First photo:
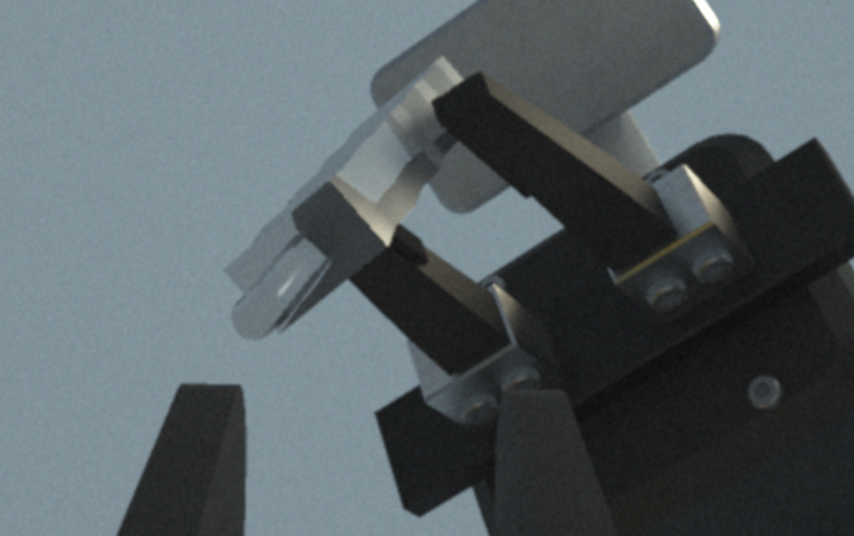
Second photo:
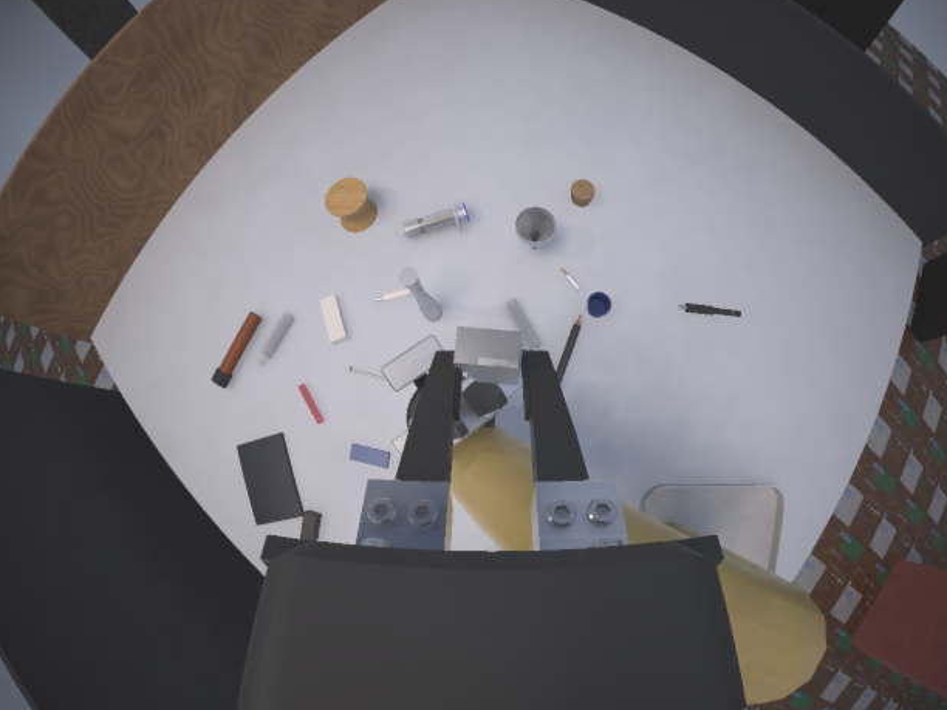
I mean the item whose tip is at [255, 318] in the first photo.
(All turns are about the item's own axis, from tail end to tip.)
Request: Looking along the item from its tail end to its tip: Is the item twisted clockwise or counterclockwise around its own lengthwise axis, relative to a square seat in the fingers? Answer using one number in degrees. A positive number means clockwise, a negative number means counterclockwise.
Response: 6
